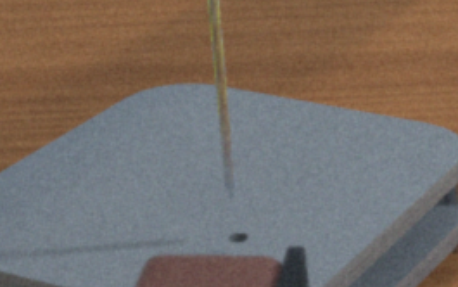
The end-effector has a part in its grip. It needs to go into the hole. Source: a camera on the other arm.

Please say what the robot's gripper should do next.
It's lined up and straight, so slide it straight in.
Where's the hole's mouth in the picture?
(238, 237)
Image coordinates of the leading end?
(231, 201)
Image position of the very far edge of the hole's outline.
(237, 233)
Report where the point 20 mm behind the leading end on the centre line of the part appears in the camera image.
(222, 101)
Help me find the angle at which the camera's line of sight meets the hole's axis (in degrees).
63
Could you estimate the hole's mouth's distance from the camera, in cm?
28.7 cm
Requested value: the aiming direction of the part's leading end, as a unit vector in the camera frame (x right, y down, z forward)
[0.01, 0.86, 0.51]
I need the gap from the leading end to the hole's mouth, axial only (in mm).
8
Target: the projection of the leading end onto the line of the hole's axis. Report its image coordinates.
(234, 201)
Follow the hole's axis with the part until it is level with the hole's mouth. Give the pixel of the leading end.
(234, 236)
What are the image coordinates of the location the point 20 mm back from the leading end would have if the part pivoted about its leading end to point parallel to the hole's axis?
(222, 101)
